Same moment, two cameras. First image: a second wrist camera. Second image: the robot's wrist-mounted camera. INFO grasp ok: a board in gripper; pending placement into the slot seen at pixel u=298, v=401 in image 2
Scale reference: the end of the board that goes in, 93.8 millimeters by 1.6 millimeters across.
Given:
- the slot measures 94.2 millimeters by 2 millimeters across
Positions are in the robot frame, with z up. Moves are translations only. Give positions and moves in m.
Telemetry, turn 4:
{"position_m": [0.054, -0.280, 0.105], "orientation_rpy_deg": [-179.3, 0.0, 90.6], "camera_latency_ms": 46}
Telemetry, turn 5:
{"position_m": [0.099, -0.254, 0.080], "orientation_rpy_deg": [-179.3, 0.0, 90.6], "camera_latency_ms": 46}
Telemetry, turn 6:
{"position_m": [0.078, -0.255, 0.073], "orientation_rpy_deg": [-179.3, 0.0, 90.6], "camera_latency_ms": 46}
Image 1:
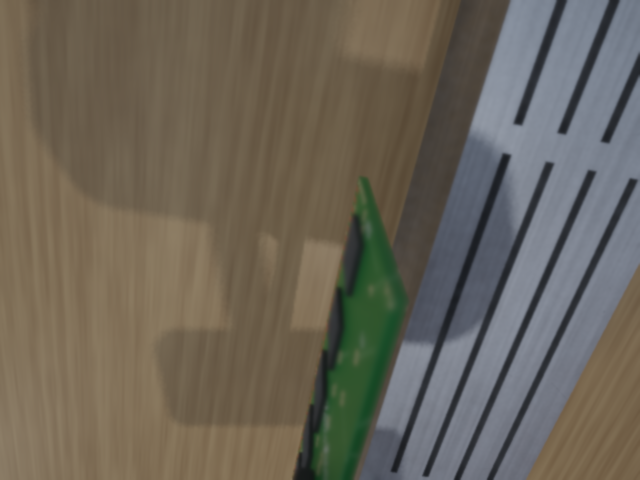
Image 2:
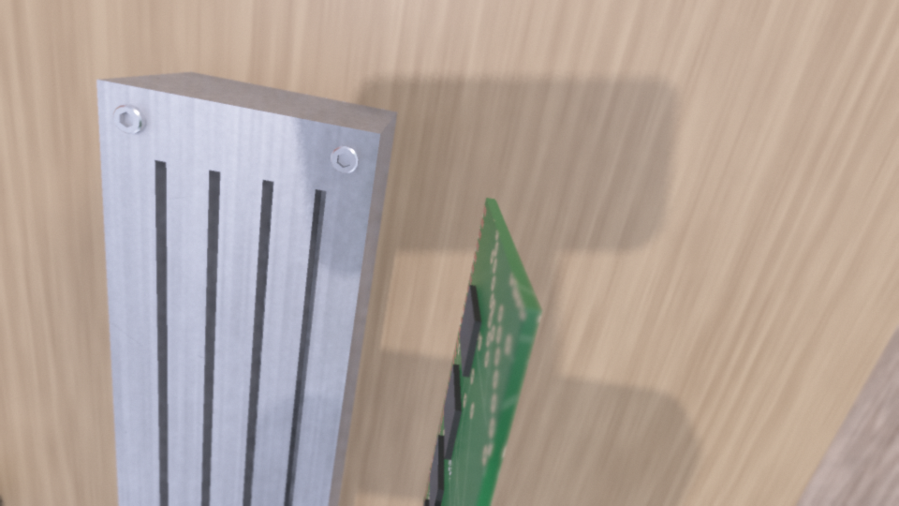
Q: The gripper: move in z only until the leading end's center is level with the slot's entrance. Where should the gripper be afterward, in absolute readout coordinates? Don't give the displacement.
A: [0.078, -0.255, 0.061]

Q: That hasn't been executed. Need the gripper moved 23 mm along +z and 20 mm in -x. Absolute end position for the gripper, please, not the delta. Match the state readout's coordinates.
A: [0.058, -0.255, 0.096]

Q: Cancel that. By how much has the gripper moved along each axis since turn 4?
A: [0.024, 0.025, -0.032]
